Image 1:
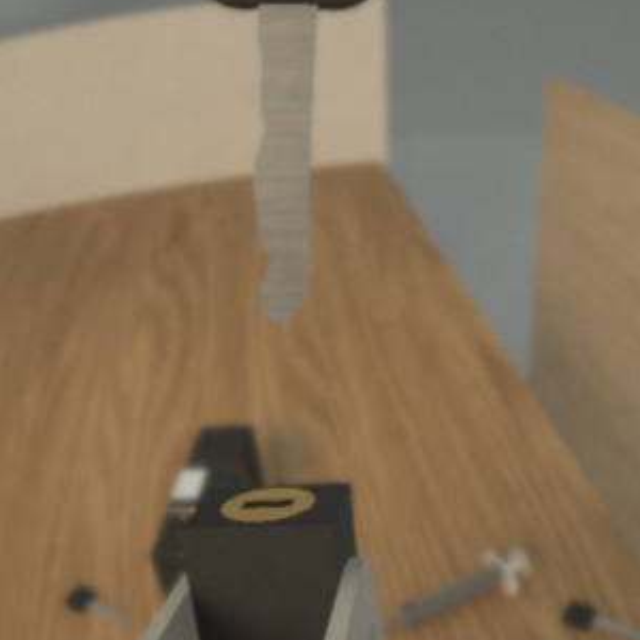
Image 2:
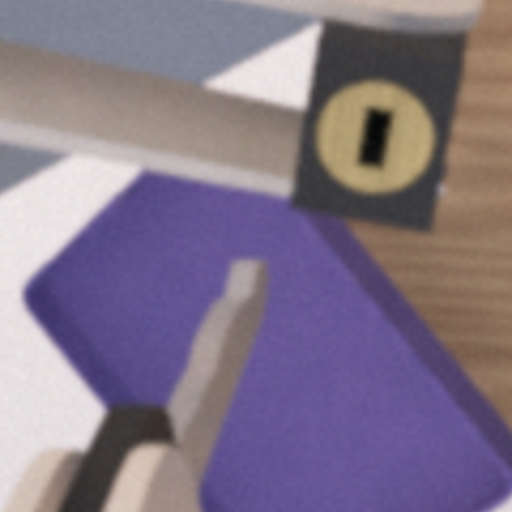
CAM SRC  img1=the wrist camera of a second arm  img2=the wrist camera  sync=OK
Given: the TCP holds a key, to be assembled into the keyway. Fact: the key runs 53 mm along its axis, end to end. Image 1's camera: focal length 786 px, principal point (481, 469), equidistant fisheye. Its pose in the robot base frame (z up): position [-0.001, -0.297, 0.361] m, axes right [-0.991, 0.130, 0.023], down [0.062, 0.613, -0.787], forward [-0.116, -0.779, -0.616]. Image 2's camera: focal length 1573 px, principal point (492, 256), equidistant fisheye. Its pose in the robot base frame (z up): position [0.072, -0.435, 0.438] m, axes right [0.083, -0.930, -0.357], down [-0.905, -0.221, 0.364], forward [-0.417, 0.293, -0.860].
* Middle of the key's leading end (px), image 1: (279, 321)
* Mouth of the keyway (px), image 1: (268, 504)
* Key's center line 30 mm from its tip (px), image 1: (286, 42)
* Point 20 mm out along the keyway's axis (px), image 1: (250, 346)
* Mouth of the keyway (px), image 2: (374, 137)
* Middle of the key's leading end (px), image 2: (254, 268)
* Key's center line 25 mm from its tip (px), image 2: (191, 421)
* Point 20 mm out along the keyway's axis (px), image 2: (359, 210)
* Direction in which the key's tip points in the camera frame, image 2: [0.07, -0.47, 0.88]
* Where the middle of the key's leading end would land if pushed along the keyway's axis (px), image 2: (286, 176)
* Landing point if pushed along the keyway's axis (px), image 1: (301, 527)
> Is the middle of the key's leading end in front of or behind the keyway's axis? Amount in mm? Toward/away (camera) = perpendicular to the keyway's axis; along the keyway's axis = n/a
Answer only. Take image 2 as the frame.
Behind, 6.9 mm
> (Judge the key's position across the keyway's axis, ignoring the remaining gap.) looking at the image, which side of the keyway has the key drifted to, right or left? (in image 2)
left
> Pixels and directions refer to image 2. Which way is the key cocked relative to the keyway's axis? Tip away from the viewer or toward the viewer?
Toward
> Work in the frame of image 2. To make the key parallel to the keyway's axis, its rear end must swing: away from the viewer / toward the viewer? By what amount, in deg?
Toward, 5°
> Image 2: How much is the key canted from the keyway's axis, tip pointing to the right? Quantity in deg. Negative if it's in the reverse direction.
+2
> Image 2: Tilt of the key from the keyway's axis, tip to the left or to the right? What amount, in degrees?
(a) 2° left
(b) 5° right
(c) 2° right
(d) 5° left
c
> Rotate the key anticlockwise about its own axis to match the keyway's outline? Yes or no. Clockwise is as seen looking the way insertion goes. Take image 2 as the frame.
No
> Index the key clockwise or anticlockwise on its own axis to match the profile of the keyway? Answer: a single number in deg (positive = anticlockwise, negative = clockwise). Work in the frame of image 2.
-14
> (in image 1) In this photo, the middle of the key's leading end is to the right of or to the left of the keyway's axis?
Right
